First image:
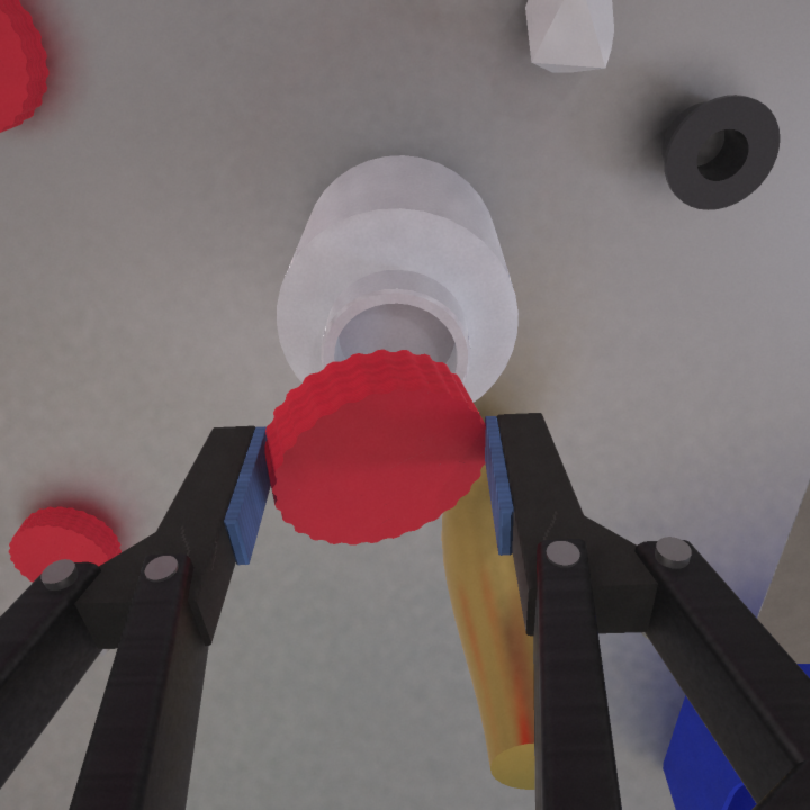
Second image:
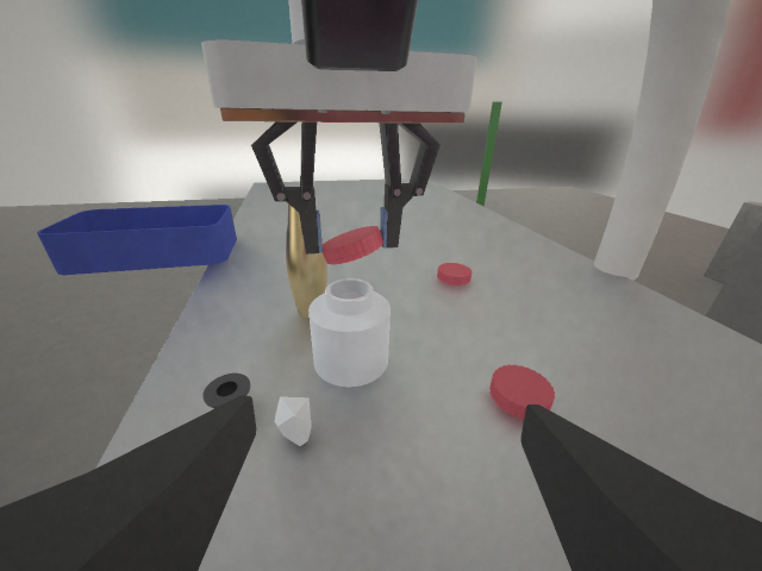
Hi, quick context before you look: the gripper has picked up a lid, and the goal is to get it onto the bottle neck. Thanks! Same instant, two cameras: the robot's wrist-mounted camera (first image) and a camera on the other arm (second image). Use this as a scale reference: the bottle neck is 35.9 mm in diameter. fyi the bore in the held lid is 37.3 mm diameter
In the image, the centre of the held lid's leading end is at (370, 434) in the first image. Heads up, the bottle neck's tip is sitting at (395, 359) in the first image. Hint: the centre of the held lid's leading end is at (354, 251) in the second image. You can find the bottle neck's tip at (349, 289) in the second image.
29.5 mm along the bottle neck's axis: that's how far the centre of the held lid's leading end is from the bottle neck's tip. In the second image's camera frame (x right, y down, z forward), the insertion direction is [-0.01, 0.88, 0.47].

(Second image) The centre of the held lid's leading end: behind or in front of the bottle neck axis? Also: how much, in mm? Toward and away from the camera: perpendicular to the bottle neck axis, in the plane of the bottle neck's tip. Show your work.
The second image: leading end at (354, 251), bottle neck at (349, 289)
The first image: leading end at (370, 434), bottle neck at (395, 359)
Let g be the gap along the axis, d the offset away from the second image's camera, and s the offset to the right in the second image
s ≈ 4.4 mm
In the second image it looks 26.1 mm out along the axis: 0.87 g + 0.49 d - 0.01 s = 26.1
In the first image it looks 15.1 mm out along the axis: 0.5 g + 0.87 d - 0.04 s = 15.1
Solving: g = 29.8 mm, d = 0.4 mm
Answer: 0.4 mm behind

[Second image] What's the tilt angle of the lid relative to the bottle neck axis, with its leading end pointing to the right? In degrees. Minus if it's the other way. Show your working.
Leading end at (354, 251)
10 mm back along its center line: (349, 238)
If it were straight, that would be at (354, 238)
The difference has a component of 4.6 px to the left
At about 1.45 px/mm, that's 4.6 / 1.45 = 3.2 mm
Its back end leans asin(3.2 / 10) = 19° that way, so its leading end points to the right
Answer: 19

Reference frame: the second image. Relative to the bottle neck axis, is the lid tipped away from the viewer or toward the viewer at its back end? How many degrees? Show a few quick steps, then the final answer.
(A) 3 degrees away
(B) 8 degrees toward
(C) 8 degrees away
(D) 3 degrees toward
If it were straight, the lid would be seen about 68° from end-on
It's seen about 76° from end-on
Its back end leans 76 - 68 = 8° away from the viewer, so its leading end points toward the viewer
Answer: C

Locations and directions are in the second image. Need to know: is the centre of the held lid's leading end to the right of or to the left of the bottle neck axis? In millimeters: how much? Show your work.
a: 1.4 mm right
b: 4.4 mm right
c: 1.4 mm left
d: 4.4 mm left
Leading end at (354, 251), bottle neck at (349, 289)
Gap along the axis ≈ 29.5 mm
Pushed straight on, it lands at (355, 288)
Its miss has a component of 5.9 px to the right
Scale that way ≈ 1.34 px/mm
Offset = 5.9 / 1.34 = 4.4 mm
Answer: b
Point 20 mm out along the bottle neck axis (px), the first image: (393, 406)
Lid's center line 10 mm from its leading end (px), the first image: (383, 470)
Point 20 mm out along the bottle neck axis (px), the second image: (348, 264)
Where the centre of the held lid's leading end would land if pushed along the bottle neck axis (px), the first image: (377, 360)

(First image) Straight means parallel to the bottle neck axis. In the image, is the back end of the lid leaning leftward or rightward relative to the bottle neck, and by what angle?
Rightward, 18°

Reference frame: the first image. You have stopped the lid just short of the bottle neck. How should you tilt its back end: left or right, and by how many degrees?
Left, 18°

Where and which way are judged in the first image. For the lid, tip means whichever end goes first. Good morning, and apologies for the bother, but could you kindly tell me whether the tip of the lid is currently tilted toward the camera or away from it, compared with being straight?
Toward
